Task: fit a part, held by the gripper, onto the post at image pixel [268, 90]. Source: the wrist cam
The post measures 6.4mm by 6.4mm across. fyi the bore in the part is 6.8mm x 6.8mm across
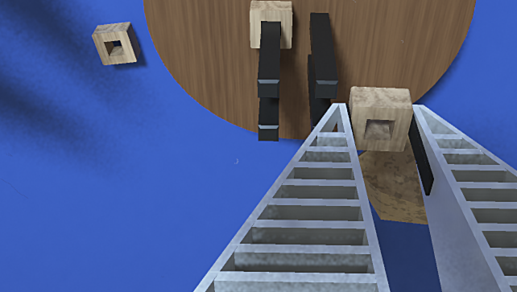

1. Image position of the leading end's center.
(376, 108)

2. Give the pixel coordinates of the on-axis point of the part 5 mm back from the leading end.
(377, 122)

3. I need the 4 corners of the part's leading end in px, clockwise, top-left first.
(351, 85), (409, 88), (399, 130), (345, 128)

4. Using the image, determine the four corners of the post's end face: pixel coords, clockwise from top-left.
(259, 83), (277, 83), (276, 97), (260, 97)

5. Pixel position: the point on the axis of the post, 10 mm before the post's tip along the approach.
(267, 111)

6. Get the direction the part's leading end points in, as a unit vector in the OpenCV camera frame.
[0.05, -0.67, 0.74]

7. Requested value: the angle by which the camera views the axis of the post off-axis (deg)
35

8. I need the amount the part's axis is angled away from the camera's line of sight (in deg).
41

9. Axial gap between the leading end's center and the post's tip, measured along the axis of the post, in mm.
16.6 mm

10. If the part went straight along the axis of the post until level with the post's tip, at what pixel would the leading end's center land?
(368, 73)

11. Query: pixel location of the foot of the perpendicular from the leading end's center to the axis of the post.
(267, 126)

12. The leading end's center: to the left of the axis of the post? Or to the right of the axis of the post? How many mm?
28.4 mm right

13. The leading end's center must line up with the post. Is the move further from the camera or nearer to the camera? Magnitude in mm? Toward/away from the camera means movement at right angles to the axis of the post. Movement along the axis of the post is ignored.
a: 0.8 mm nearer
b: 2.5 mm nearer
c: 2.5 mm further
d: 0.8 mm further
c

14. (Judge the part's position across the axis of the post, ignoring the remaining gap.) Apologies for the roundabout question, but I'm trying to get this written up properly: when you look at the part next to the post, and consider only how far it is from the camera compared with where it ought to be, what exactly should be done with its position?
Move it farther from the camera

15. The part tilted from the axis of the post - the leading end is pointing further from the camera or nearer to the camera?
Nearer

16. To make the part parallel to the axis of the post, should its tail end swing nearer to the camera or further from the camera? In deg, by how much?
3 degrees nearer

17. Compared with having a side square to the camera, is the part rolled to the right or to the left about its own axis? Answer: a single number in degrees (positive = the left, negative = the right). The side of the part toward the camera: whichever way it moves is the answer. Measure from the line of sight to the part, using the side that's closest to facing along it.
-14
